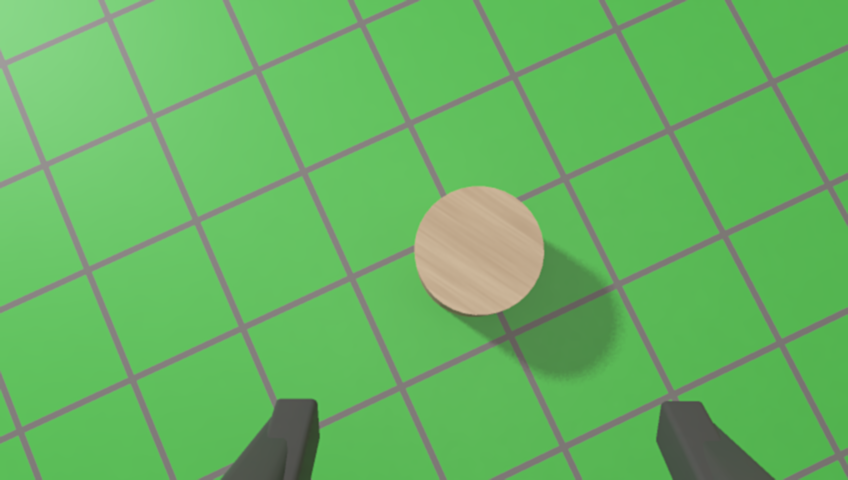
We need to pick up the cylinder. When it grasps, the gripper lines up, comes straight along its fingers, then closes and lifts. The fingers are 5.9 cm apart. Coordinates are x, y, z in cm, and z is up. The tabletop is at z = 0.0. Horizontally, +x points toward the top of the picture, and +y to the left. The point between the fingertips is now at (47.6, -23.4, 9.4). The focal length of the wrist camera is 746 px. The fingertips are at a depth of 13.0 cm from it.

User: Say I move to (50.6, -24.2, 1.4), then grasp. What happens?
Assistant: It's held firmly, and lifts cleanly.
